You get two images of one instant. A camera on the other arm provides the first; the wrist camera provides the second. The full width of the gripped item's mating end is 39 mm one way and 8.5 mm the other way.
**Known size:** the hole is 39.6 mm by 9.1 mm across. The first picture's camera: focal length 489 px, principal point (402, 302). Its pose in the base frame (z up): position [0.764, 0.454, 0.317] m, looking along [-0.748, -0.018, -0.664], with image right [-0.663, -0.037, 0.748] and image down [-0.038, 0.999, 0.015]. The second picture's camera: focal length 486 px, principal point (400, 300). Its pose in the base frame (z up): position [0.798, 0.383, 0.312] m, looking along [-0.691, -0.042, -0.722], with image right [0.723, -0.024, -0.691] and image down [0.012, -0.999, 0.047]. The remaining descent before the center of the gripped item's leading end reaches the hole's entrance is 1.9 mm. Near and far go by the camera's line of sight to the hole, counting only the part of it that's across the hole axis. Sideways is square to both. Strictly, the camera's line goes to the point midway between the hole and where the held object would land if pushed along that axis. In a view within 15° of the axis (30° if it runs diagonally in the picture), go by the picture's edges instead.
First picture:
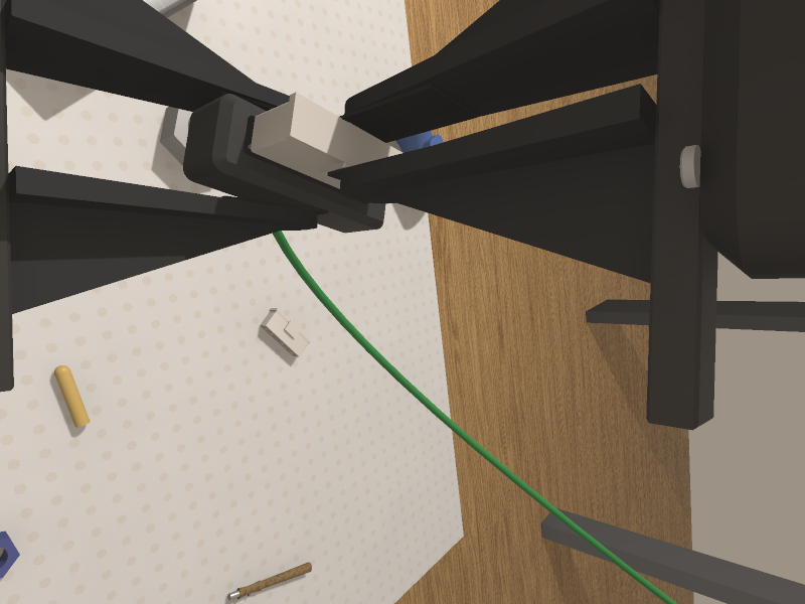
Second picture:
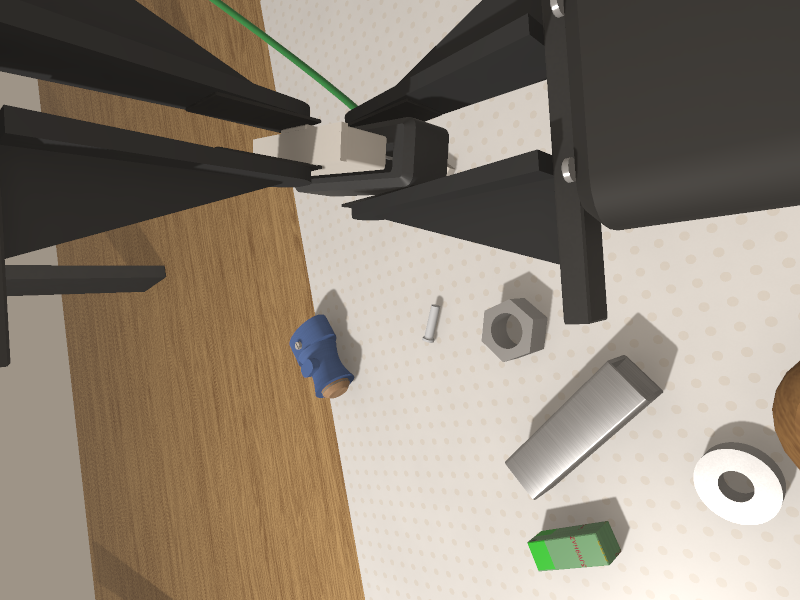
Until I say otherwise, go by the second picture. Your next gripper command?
It's lined up and straight, so push it straight in.

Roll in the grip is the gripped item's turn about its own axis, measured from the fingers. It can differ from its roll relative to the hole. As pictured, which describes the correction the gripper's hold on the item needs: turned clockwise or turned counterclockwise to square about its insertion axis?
It needs to be turned counterclockwise.
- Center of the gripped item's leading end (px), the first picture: (321, 164)
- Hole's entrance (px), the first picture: (316, 164)
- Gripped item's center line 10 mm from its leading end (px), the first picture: (348, 157)
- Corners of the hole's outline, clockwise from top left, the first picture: (248, 113), (373, 174), (369, 205), (242, 153)
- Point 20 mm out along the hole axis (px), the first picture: (372, 149)
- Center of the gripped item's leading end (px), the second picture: (339, 158)
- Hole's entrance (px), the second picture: (344, 160)
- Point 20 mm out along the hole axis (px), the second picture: (285, 147)
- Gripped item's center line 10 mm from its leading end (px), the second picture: (310, 152)
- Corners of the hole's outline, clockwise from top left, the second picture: (305, 150), (393, 136), (391, 172), (304, 179)
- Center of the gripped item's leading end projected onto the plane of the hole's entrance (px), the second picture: (344, 159)
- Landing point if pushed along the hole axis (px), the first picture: (316, 165)
